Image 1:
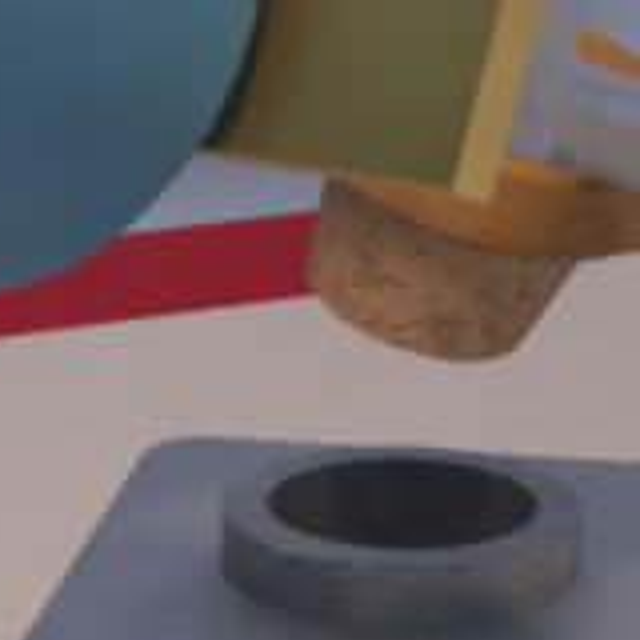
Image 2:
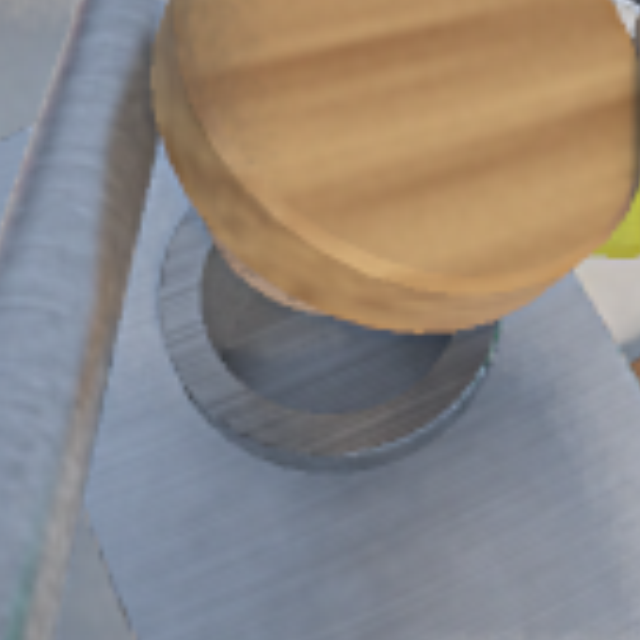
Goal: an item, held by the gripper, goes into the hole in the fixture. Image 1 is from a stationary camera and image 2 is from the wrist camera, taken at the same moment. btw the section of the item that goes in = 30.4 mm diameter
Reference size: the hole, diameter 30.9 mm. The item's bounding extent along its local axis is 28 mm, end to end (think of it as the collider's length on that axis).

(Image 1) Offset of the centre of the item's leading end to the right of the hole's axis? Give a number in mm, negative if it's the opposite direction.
0.1
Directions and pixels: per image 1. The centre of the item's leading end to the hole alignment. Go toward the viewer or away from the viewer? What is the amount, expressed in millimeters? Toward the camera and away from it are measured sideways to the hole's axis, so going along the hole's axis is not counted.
0.1 mm toward
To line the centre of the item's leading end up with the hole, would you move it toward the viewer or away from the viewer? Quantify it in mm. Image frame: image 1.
0.1 mm toward
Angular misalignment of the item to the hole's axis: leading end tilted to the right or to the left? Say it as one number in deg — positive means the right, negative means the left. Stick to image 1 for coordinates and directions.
-18
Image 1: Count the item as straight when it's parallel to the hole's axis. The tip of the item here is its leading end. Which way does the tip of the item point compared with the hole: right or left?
Left
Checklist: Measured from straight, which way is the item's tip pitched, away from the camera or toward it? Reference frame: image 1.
The tip is pitched 11° away from the camera.
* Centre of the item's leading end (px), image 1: (415, 298)
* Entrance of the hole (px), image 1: (401, 502)
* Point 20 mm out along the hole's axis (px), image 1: (411, 337)
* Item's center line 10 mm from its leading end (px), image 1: (448, 222)
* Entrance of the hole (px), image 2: (330, 288)
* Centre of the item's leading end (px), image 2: (321, 194)
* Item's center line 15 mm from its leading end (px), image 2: (374, 123)
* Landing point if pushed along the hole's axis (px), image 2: (330, 287)
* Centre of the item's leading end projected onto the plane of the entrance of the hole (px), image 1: (401, 502)
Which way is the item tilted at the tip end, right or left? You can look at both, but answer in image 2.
Left
